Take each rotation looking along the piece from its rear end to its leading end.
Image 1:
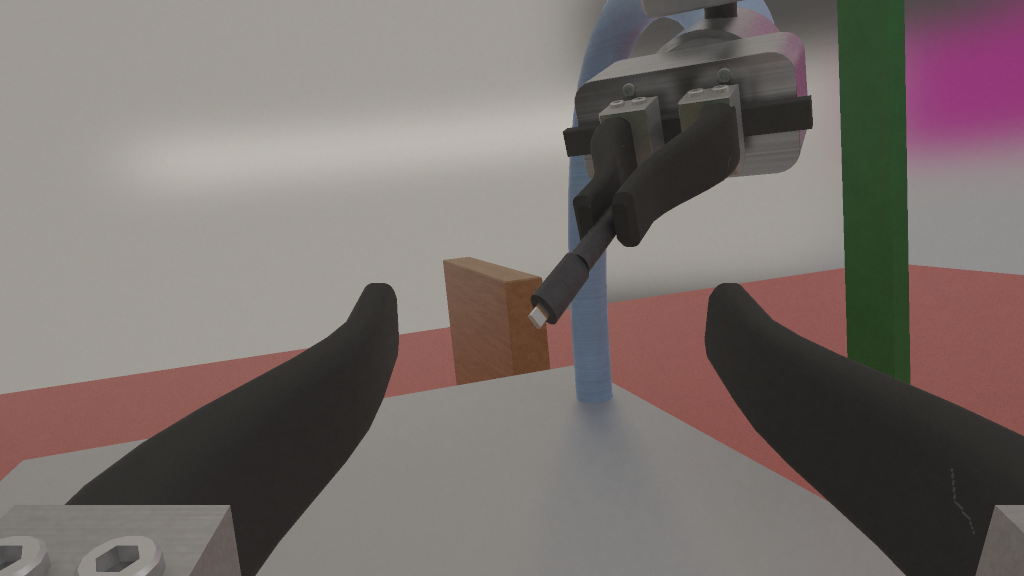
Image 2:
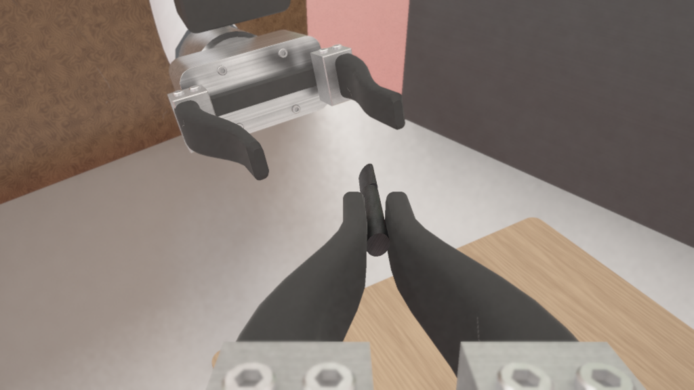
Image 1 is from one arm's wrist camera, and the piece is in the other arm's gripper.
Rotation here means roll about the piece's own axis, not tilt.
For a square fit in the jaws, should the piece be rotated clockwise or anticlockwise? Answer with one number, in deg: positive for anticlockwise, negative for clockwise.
28
